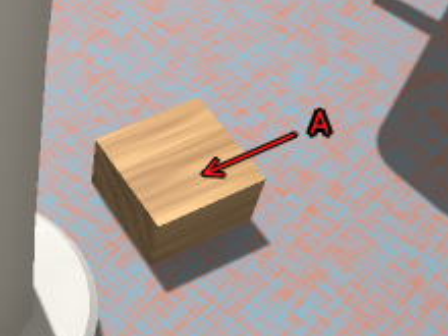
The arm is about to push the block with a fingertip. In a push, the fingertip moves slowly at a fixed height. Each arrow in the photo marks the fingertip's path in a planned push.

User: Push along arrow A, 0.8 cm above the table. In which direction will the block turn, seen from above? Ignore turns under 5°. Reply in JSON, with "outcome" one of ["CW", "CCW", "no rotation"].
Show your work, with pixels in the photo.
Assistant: The push goes from (294, 134) to (204, 173).
In the photo, it goes mostly left.
The center of mass is at (174, 180). Projected to the push's height, it's at (172, 187).
The push's line passes through the center of mass.
Pushing left, through the center of mass, slides it with almost no turn.
Answer: {"outcome": "no rotation"}
